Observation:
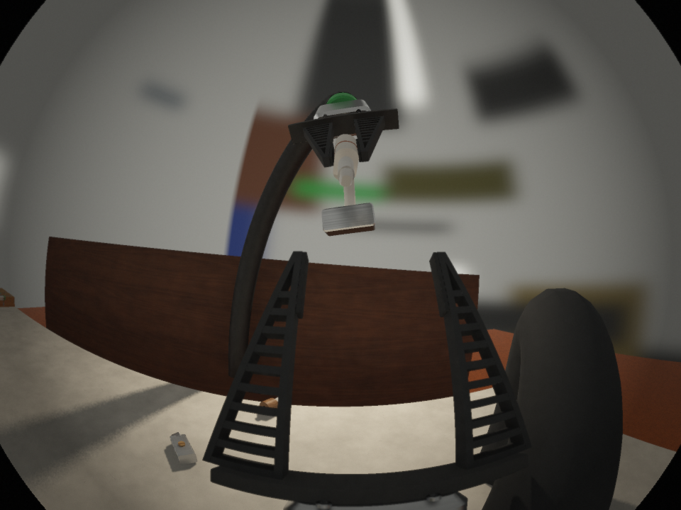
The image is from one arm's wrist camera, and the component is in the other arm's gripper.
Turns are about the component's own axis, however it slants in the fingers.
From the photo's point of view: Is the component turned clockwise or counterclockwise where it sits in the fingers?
Clockwise

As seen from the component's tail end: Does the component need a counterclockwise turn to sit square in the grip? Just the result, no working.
No

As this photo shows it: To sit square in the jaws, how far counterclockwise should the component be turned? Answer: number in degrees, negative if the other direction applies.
16

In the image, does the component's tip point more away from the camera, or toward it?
Toward

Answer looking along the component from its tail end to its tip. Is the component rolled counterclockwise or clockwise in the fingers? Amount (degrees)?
16 deg counterclockwise
